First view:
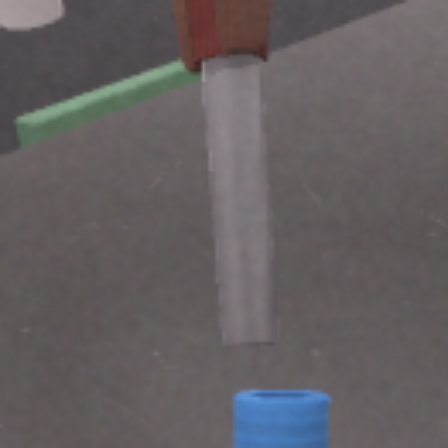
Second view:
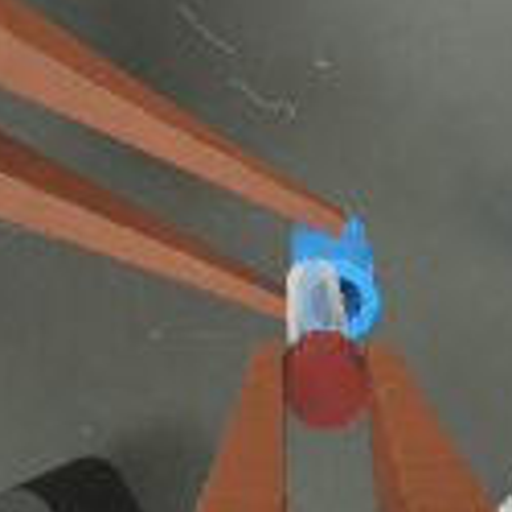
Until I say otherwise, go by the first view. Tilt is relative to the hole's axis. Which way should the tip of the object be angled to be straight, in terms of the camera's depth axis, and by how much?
Toward the camera, 2°

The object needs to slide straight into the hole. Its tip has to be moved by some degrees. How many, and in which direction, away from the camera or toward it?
2 degrees, toward the camera.

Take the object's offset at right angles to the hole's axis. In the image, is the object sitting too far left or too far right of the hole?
Left

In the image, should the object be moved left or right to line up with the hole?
Right

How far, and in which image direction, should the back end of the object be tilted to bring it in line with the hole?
4° to the right

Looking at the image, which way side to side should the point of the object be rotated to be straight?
Left

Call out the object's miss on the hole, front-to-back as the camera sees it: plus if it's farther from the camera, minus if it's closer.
-7.0 mm

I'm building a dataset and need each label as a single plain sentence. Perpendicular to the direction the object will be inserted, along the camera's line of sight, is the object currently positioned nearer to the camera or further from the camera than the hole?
It is positioned nearer to the camera.
